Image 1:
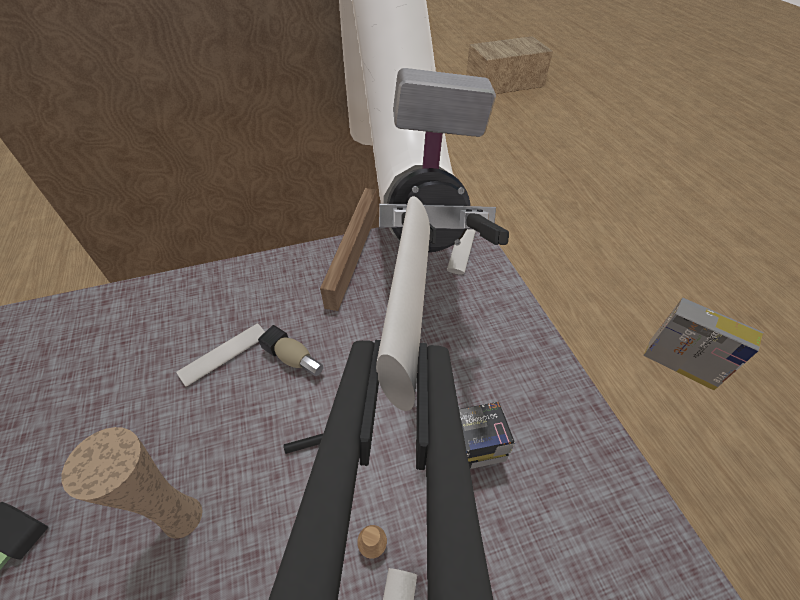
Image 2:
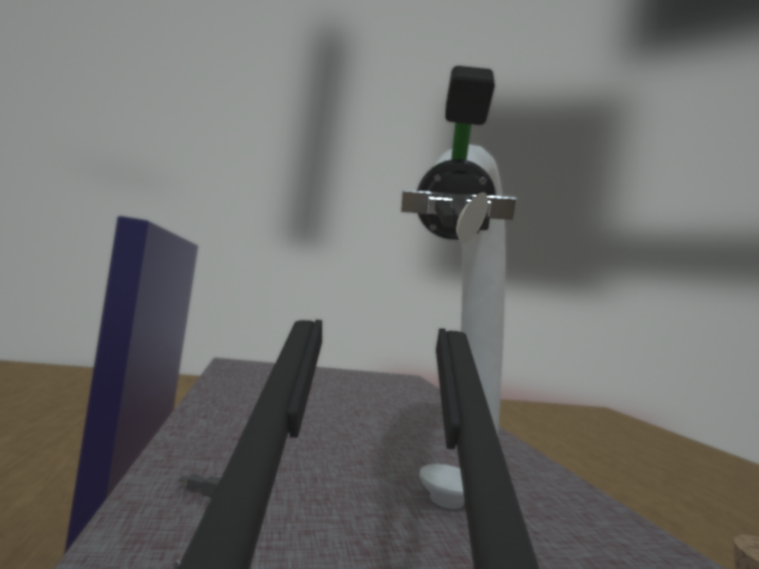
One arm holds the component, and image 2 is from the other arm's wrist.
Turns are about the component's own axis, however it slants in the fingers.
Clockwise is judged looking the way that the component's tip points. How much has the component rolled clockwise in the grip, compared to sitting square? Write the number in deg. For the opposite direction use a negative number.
-18.3

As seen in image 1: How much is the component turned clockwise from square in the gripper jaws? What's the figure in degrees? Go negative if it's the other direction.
-18.3

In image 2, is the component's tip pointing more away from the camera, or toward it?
toward

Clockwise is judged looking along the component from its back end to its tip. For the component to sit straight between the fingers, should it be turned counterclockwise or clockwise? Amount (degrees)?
18.3° clockwise
